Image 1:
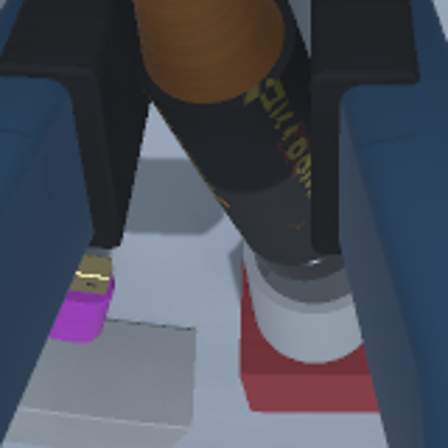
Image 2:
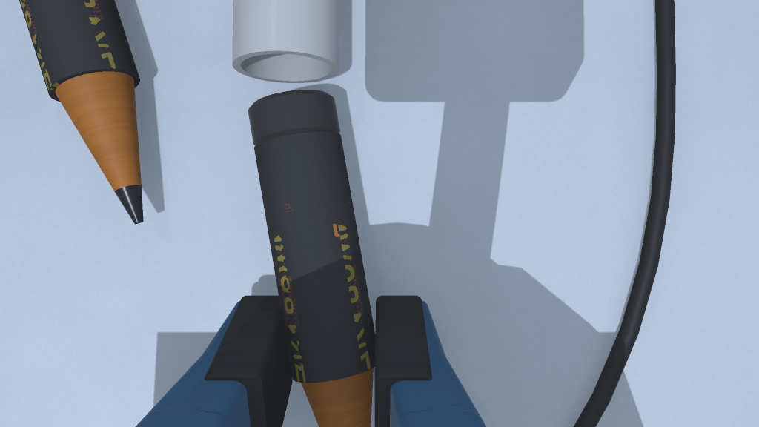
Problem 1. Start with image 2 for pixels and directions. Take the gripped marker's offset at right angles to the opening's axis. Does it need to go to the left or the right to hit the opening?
left
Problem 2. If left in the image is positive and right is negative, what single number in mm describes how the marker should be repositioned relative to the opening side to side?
+1 mm
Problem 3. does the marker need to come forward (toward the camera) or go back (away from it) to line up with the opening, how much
forward, 1 mm
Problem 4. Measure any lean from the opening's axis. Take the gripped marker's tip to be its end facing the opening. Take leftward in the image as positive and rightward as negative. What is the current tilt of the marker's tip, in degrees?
9.8°
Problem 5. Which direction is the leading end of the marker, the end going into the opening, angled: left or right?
left
